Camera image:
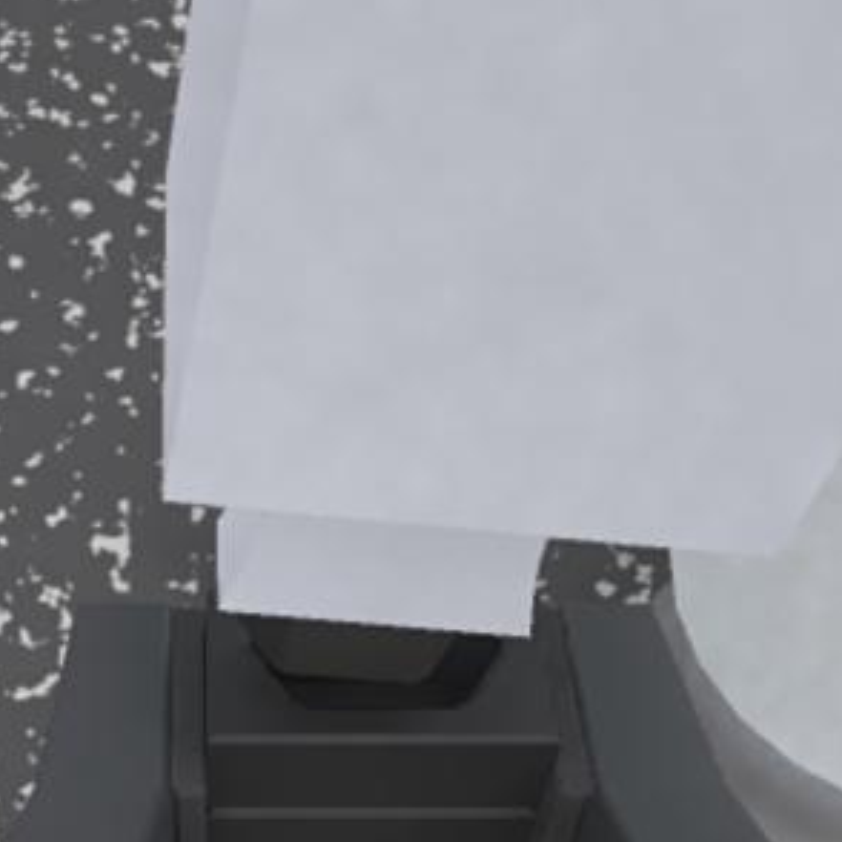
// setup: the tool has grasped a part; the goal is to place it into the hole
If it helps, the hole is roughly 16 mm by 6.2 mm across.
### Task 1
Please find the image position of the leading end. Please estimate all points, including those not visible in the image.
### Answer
[346, 650]
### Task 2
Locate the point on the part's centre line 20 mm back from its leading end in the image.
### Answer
[427, 417]
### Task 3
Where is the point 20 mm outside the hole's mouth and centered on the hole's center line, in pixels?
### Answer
[414, 437]
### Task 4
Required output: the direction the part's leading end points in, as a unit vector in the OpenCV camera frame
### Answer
[-0.14, 0.59, 0.79]
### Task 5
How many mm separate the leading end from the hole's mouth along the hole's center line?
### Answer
1.1 mm
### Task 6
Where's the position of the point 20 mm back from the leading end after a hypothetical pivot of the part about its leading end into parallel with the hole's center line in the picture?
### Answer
[376, 422]
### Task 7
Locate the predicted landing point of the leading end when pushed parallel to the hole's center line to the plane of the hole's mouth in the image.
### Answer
[345, 661]
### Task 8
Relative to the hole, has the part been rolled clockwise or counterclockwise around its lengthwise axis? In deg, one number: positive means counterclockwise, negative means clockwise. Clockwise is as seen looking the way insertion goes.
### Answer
0
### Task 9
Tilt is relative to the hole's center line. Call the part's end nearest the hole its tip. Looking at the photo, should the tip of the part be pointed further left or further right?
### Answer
It should be pointed further right.
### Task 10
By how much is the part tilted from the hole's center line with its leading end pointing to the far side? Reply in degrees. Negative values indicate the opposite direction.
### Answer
-3
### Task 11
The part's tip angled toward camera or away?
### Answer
toward
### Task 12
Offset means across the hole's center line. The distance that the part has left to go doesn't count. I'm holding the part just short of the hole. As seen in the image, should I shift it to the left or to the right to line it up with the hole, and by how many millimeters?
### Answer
To the right, 2.1 mm
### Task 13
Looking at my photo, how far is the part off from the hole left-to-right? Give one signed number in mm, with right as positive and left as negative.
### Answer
-2.1 mm
